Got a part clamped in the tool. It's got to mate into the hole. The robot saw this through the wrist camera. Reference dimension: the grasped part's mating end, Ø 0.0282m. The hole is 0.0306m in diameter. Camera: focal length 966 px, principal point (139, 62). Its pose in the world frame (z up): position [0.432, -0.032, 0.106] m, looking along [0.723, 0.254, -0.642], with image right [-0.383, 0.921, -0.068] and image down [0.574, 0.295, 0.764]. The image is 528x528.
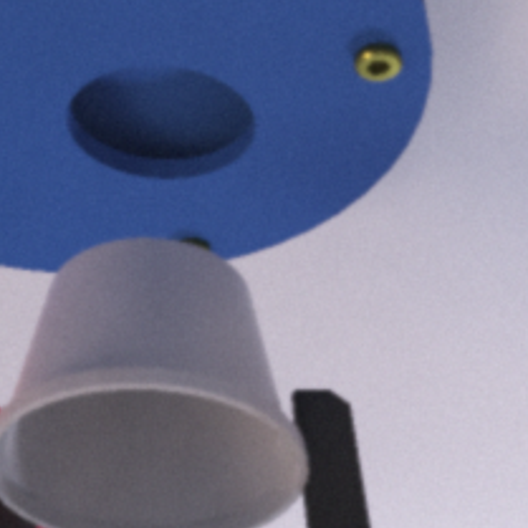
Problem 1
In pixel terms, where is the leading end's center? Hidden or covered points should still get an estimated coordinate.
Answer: (149, 305)
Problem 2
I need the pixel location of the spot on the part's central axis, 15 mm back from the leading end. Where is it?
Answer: (146, 403)
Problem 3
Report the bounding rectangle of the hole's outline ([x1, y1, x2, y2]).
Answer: [66, 65, 255, 178]
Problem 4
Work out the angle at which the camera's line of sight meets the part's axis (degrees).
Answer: 53
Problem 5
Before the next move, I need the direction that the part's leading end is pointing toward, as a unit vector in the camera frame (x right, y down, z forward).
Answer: [0.03, -0.63, 0.77]
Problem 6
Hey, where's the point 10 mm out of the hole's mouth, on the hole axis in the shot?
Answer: (157, 178)
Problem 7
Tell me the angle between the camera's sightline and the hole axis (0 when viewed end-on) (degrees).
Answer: 54
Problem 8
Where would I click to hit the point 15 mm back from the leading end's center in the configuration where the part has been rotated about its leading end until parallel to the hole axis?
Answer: (142, 413)
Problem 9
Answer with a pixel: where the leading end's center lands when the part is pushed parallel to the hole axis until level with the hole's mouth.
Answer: (161, 118)
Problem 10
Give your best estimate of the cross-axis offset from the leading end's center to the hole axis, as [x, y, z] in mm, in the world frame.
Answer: [2.0, 0.6, 0.0]
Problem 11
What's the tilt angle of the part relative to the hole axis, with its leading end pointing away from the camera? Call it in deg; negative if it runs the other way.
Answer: 11
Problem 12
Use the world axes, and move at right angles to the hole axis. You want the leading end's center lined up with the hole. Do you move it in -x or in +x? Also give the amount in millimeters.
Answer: 2 mm +x
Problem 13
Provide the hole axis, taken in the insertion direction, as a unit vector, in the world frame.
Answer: [0.00, 0.00, -1.00]
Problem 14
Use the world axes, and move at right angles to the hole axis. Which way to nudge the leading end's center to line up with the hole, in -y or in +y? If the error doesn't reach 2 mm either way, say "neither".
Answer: neither
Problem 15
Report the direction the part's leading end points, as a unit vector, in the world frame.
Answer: [0.18, 0.04, -0.98]
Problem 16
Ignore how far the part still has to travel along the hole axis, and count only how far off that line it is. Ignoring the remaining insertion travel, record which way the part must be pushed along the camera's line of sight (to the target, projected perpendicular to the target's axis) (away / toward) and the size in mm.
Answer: Away, 2 mm
